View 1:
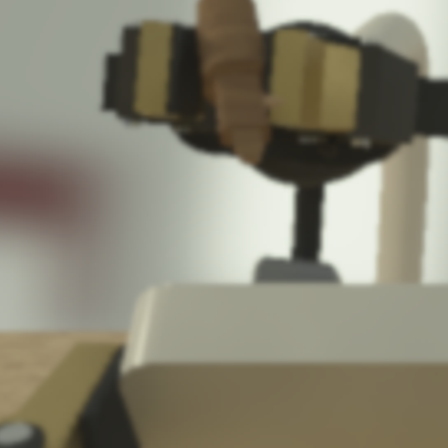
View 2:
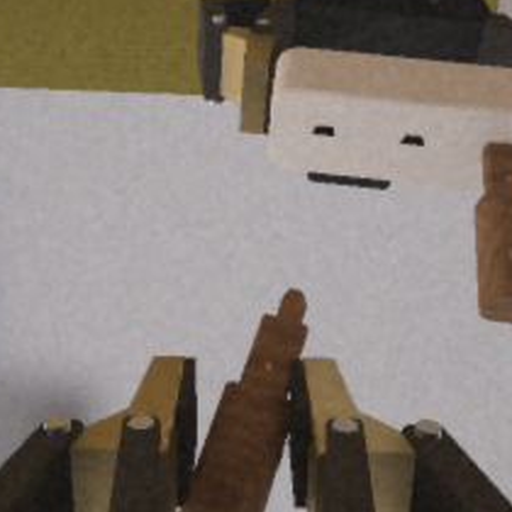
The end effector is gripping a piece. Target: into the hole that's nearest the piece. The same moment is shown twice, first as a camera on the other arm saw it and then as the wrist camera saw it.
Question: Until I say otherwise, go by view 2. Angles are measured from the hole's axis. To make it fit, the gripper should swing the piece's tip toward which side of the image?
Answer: Left
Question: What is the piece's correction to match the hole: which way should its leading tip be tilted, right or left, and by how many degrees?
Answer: Left, 11 degrees
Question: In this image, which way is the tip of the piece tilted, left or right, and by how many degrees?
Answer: Right, 11 degrees
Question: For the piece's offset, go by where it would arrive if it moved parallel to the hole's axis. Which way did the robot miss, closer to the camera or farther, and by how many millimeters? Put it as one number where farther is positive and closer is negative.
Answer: -2.6 mm
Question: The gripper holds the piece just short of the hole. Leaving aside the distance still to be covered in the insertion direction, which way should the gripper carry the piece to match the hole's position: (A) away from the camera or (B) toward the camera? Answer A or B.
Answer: A
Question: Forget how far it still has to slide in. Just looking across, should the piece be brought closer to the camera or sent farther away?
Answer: farther away
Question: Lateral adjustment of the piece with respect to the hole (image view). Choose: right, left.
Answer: Right
